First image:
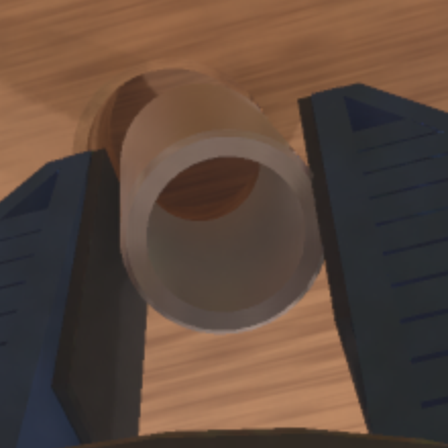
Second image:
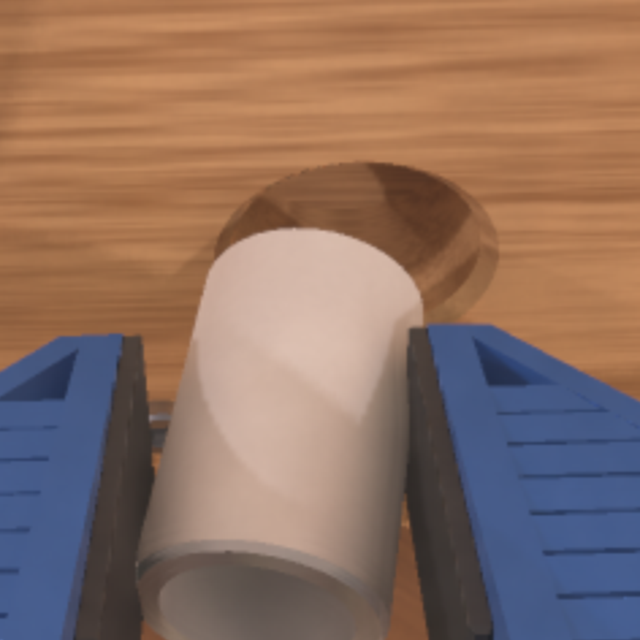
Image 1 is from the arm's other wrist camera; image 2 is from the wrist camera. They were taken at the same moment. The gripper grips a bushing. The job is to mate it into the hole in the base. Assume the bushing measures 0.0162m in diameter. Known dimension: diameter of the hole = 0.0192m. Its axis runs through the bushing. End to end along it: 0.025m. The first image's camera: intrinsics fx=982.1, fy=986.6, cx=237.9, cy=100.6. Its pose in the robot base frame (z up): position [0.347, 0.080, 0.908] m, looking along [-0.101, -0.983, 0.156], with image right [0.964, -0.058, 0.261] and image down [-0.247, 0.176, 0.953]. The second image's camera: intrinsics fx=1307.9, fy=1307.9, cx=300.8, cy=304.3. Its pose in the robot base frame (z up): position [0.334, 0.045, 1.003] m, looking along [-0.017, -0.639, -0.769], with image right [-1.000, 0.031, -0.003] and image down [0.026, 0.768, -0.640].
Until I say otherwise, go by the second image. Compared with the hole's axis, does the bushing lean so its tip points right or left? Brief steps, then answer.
Tip at [313, 306]
20 mm back along its center line: [271, 539]
If it were straight, that would be at [325, 546]
The difference has a component of 53.3 px left
At about 15.62 px/mm, that's 53.3 / 15.62 = 3.4 mm
Its back end leans asin(3.4 / 20) = 10° that way, so its tip points right
So: right
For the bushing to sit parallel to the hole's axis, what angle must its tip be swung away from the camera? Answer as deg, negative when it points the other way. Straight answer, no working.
-2
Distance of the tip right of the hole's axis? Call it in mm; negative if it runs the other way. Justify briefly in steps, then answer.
Tip at [313, 306], hole at [356, 264]
Gap along the axis ≈ 4.1 mm
Pushed straight in, it lands at [311, 264]
Its miss has a component of 44.5 px left
Scale that way ≈ 13.18 px/mm
Offset = 44.5 / 13.18 = 3.4 mm
So: -3.4
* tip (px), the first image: [200, 162]
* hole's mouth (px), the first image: [173, 159]
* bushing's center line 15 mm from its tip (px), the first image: [214, 200]
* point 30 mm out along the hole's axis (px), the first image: [125, 252]
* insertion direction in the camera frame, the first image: [0.06, -0.18, 0.98]
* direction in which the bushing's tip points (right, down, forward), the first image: [-0.12, -0.15, 0.98]
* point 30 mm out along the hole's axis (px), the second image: [384, 631]
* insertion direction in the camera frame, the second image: [-0.03, -0.77, 0.64]
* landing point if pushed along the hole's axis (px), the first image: [204, 153]
